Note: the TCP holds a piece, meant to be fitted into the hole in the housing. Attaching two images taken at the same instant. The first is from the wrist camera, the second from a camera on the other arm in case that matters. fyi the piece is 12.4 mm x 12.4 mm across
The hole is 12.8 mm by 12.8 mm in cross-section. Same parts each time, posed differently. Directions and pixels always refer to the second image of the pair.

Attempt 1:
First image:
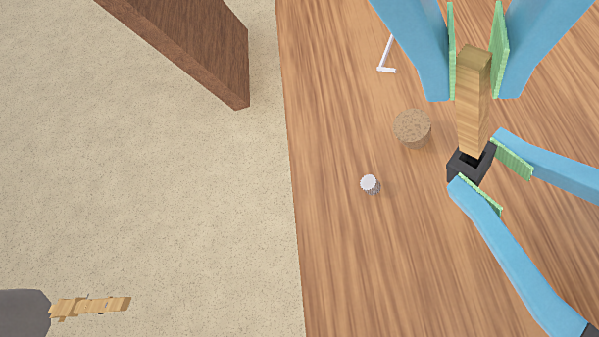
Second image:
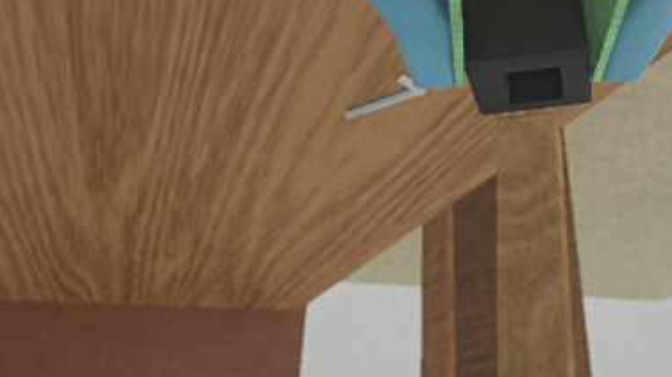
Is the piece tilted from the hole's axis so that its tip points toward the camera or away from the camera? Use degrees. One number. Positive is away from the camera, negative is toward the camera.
-6

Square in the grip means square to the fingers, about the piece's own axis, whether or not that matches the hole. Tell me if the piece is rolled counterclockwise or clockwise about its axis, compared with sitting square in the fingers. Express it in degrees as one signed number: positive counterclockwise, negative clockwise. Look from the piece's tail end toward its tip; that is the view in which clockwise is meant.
-32

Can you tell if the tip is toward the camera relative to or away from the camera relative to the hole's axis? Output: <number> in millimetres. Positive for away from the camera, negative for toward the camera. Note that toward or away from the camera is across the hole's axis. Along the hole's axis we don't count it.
1

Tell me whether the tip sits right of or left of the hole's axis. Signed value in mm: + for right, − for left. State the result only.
-2

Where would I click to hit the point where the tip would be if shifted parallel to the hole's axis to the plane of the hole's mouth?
(526, 90)

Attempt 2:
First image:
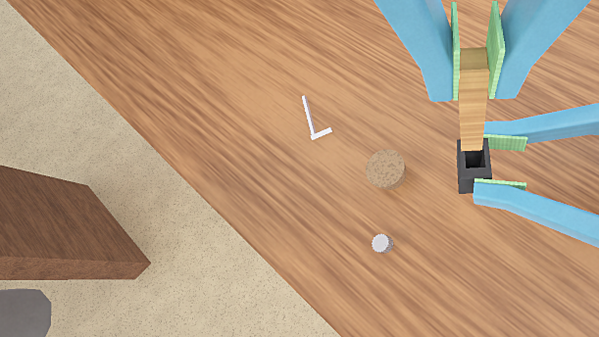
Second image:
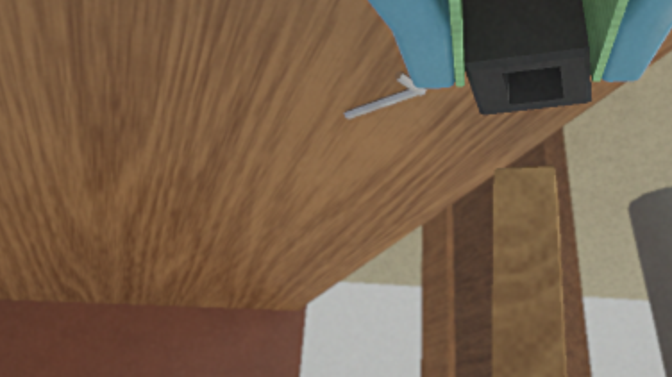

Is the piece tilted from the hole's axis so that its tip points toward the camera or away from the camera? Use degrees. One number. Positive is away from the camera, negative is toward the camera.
-2

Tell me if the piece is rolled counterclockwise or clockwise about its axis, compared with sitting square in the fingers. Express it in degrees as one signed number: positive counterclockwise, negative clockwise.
-1

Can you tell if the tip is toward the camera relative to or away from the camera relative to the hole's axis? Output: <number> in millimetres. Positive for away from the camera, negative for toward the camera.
4

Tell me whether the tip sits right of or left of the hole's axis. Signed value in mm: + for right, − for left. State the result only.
-3

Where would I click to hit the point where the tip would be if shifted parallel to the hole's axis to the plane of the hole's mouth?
(520, 96)

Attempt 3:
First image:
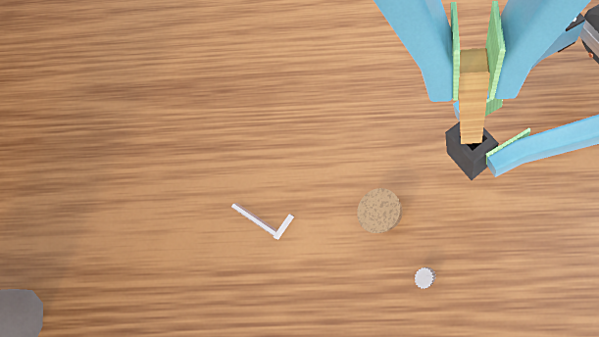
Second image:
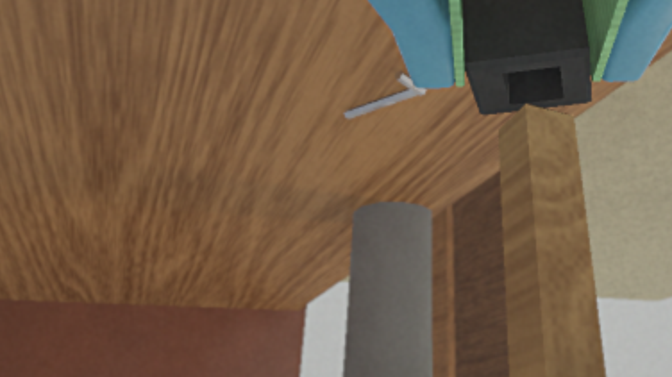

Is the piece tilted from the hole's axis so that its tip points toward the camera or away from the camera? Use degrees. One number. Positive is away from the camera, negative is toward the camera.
-2

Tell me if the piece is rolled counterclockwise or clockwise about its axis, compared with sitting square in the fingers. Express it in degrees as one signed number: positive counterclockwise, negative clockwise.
0

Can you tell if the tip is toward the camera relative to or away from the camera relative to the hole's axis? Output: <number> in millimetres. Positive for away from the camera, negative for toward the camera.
2

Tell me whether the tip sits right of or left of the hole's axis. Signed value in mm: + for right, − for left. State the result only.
0

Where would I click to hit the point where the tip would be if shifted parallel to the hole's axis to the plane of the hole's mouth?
(532, 92)

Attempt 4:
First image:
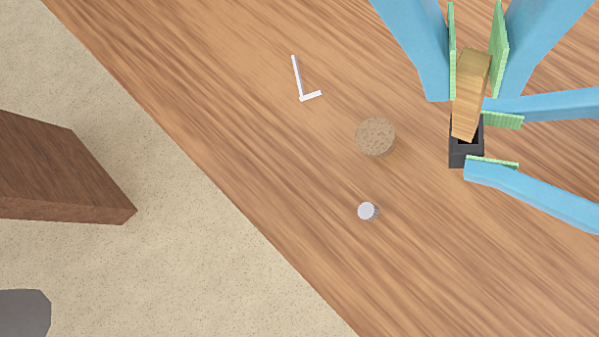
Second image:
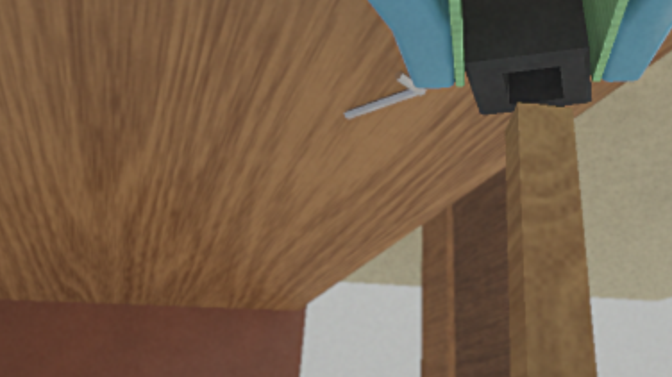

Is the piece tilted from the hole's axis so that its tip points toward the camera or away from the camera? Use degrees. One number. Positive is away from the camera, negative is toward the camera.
-2

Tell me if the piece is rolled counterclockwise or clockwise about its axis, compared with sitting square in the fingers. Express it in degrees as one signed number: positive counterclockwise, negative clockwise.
-24

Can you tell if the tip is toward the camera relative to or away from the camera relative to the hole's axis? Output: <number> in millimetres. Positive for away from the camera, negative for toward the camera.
3

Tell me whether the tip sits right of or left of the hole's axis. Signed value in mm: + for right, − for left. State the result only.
0

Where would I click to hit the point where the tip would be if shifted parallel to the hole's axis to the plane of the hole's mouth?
(535, 93)

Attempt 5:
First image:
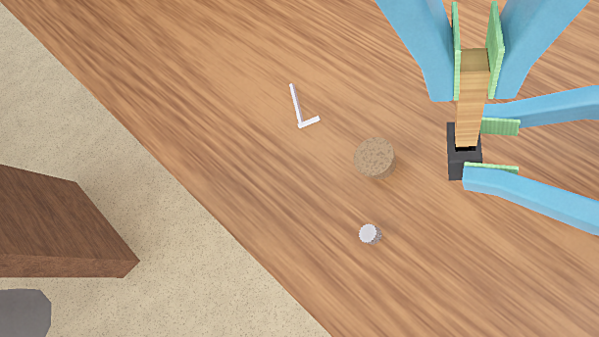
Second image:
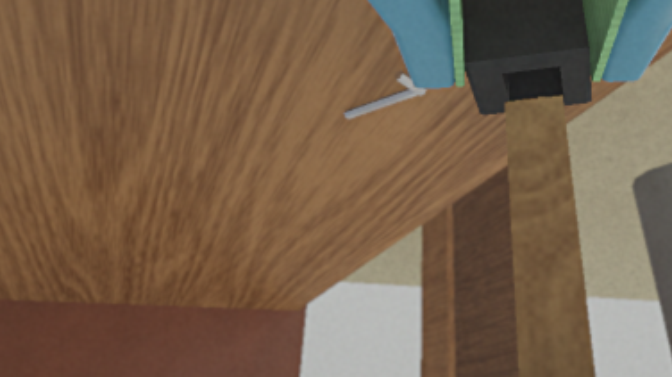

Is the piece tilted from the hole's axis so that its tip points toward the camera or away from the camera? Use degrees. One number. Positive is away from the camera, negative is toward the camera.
0

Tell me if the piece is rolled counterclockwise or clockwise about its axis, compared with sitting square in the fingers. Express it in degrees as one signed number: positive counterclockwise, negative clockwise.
0

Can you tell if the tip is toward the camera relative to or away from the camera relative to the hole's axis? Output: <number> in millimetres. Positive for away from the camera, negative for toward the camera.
0

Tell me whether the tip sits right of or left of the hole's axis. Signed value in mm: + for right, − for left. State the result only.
0

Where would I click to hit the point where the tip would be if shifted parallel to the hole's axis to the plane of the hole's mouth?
(534, 86)
